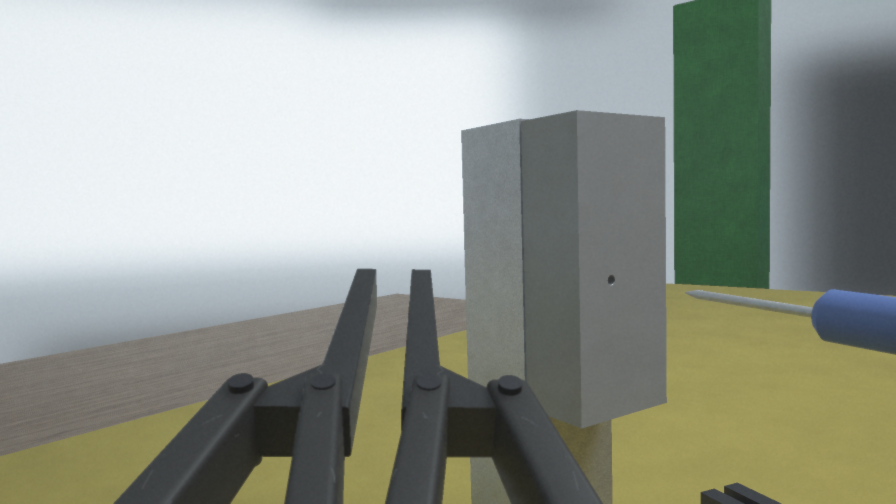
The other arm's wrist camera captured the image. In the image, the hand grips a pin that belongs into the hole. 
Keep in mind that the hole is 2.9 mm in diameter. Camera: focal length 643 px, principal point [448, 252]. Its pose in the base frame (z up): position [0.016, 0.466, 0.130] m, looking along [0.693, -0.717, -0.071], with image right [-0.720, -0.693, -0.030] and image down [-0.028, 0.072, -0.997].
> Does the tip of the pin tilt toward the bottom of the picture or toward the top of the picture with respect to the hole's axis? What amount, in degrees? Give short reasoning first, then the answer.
Tip at [685, 292]
30 mm back along its center line: [807, 311]
If it were straight, that would be at [807, 306]
The difference has a component of 5.9 px toward the bottom of the picture
At about 4.73 px/mm, that's 5.9 / 4.73 = 1.2 mm
Its rear end leans asin(1.2 / 30) = 2° that way, so its tip points toward the top of the picture
So: 2° up

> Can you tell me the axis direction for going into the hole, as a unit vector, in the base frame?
[0.98, -0.21, 0.00]

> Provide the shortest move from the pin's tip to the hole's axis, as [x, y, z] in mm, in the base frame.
[-1.4, -6.5, 0.1]

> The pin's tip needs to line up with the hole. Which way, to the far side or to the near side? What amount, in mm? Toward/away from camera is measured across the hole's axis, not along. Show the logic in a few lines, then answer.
Tip at [685, 292], hole at [611, 280]
Gap along the axis ≈ 30.2 mm
Pushed straight in, it lands at [595, 282]
Its miss has a component of 15.5 px to the near side
Scale that way ≈ 2.38 px/mm
Offset = 15.5 / 2.38 = 6.5 mm
So: 6.5 mm to the far side

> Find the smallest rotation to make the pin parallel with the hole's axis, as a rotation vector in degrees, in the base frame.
[1, 2, 0]

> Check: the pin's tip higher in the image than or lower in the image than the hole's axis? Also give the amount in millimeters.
1.2 mm lower

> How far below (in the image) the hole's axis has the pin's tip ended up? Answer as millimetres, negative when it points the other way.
+1.2
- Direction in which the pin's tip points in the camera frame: [-0.55, -0.08, 0.83]
